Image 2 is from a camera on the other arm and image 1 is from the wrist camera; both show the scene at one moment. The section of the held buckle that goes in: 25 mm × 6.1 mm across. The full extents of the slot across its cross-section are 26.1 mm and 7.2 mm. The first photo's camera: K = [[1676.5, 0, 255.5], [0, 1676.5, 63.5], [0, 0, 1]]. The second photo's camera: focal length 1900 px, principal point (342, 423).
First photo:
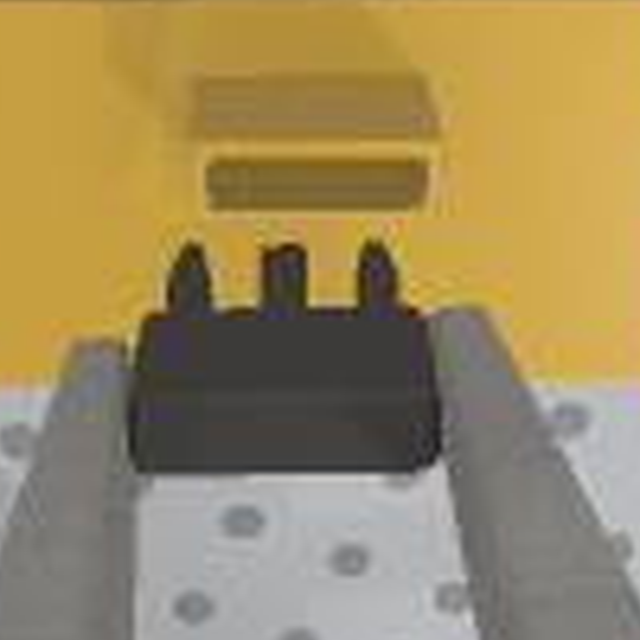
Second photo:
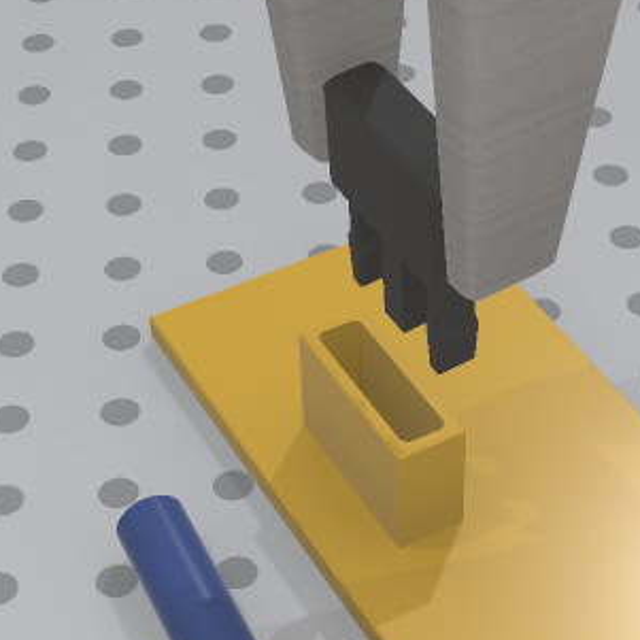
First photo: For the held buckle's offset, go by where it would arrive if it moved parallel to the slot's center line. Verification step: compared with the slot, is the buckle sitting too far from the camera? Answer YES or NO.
YES

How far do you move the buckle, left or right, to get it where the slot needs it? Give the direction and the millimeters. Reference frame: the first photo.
4.9 mm right

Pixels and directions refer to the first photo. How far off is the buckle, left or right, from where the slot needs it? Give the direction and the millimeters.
4.9 mm left

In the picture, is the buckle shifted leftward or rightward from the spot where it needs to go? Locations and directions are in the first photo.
It's shifted leftward.

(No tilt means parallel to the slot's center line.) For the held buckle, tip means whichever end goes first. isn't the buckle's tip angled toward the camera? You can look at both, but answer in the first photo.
no

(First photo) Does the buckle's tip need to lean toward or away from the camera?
It needs to lean toward the camera.

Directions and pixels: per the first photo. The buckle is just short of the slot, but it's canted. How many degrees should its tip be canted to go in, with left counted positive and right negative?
+2°

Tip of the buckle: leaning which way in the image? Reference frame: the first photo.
Right

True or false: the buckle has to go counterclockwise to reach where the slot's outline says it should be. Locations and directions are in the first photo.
False.

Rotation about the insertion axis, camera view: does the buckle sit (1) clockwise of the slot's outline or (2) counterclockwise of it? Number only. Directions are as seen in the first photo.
2

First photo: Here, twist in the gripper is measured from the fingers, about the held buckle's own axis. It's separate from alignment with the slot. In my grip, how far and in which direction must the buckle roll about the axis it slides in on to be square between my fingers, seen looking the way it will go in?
3° counterclockwise

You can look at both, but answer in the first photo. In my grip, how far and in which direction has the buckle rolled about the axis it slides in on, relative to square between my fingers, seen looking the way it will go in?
3° clockwise
